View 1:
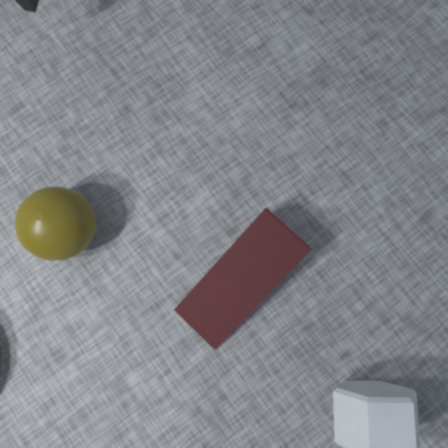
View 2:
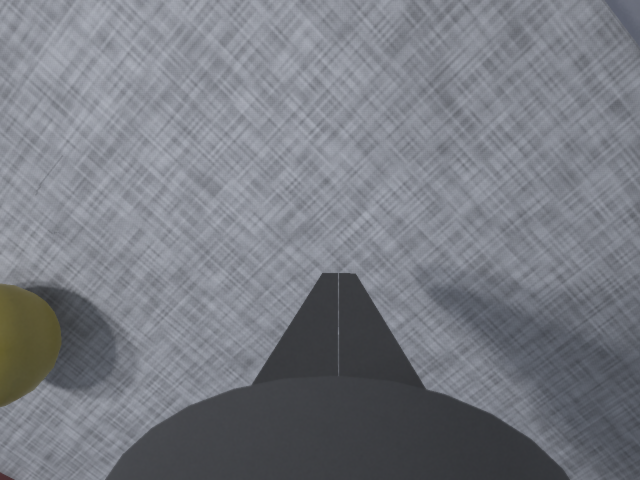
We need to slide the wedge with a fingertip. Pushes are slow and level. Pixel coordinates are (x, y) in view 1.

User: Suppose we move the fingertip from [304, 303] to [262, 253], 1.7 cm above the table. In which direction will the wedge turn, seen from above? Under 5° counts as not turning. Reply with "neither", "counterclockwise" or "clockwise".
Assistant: counterclockwise
